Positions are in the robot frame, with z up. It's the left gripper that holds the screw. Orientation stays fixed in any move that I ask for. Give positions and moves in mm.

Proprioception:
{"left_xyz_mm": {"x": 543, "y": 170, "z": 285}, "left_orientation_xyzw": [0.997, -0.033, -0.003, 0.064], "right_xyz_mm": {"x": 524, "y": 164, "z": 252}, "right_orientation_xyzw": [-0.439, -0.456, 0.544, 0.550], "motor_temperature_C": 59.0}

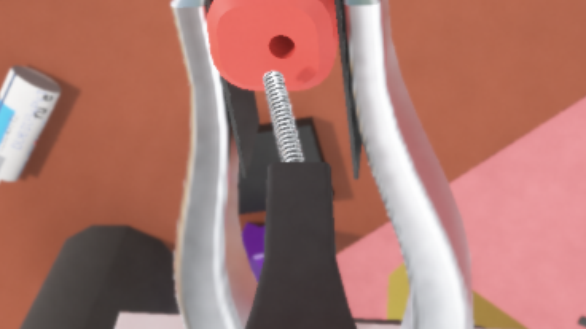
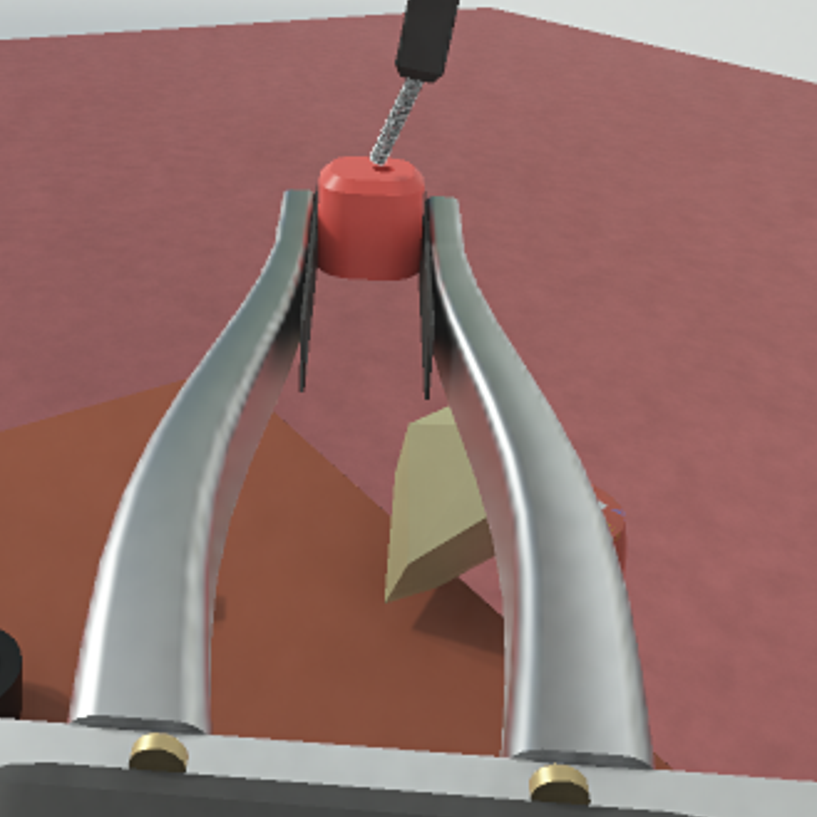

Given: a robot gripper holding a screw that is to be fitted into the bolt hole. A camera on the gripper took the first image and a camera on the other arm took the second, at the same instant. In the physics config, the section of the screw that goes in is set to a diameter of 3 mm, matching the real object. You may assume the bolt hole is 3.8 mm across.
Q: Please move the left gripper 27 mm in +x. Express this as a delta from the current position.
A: {"x": 27, "y": 0, "z": 0}
